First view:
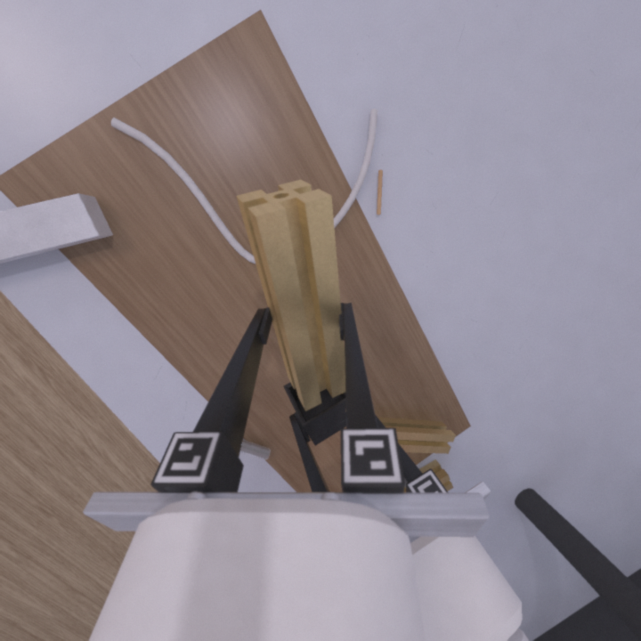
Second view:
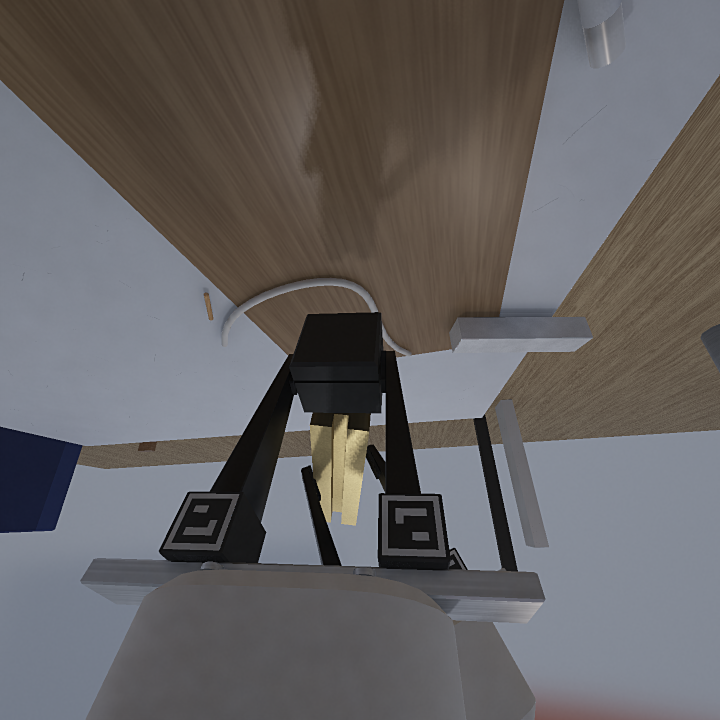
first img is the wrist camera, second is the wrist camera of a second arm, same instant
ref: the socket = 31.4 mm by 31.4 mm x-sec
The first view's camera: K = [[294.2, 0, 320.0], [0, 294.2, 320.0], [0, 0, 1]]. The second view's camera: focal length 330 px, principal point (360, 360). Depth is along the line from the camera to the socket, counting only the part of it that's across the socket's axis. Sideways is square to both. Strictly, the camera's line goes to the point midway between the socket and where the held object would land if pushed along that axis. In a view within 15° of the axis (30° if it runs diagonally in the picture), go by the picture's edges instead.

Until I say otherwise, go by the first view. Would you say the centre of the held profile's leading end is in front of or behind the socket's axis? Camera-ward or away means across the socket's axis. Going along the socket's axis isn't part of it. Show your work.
The first view: tip at (317, 383), socket at (315, 391)
The second view: tip at (343, 404), socket at (346, 384)
Let g be the gap along the axis, d the offset away from the first view's camera, and s the offset to the right in the first view
s ≈ 3.1 mm
In the first view it looks 3.8 mm out along the axis: 0.59 g + 0.81 d - 0.01 s = 3.8
In the second view it looks 10.5 mm out along the axis: 0.69 g - 0.72 d - 0.12 s = 10.5
Solving: g = 11.8 mm, d = -3.8 mm
Answer: in front
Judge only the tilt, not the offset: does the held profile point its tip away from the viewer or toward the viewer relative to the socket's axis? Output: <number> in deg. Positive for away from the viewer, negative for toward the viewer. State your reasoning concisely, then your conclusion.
Tip at (317, 383)
50 mm back along its center line: (306, 328)
If it were straight, that would be at (293, 333)
The difference has a component of 0.0 px toward the viewer
At about 1.22 px/mm, that's 0.0 / 1.22 = 0.0 mm
Its back end leans asin(0.0 / 50) = 0° that way
Answer: 0
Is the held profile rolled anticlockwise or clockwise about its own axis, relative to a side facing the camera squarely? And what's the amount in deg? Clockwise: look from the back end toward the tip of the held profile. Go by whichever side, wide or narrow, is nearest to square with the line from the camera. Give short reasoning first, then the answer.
Across its tip, its midline runs from (296, 393) to (336, 374)
Square to the camera, that would run from (294, 388) to (339, 379)
So it's rolled about 17° anticlockwise
Answer: 17° anticlockwise
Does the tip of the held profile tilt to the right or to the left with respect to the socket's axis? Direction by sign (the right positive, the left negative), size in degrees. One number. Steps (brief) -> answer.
Tip at (317, 383)
50 mm back along its center line: (306, 328)
If it were straight, that would be at (293, 333)
The difference has a component of 14.1 px to the right
At about 1.8 px/mm, that's 14.1 / 1.8 = 7.8 mm
Its back end leans asin(7.8 / 50) = 9° that way, so its tip points to the left
Answer: -9
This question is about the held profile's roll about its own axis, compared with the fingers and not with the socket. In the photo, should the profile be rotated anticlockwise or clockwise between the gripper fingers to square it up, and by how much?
It should be rotated 28° clockwise between the fingers.
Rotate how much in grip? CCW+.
-28°
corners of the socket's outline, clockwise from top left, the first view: (287, 386), (324, 365), (345, 395), (304, 420)
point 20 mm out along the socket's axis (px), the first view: (307, 374)
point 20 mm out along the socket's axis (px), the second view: (351, 408)
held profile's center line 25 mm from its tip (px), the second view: (342, 431)
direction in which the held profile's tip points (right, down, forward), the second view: [0.06, -0.73, -0.68]
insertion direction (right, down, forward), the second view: [-0.09, -0.73, -0.68]
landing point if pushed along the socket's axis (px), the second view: (340, 390)
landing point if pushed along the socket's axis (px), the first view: (321, 393)
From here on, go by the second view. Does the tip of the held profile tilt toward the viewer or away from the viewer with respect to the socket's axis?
toward
